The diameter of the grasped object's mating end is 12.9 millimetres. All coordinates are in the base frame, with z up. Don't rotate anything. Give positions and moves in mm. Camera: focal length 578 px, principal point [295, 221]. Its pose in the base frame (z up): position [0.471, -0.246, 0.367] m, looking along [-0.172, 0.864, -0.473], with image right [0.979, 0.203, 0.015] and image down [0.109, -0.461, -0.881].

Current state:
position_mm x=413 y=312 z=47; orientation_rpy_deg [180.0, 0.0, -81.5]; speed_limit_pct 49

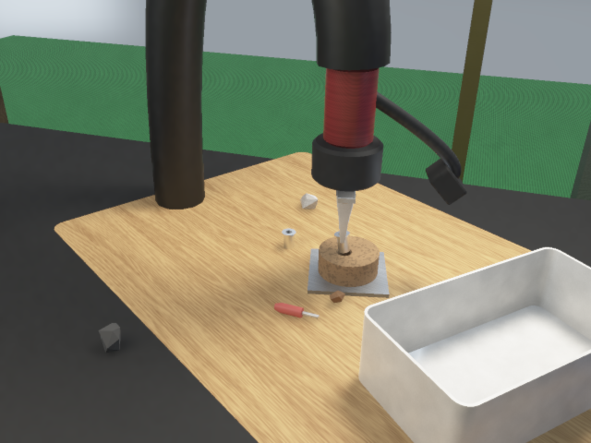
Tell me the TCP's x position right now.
413
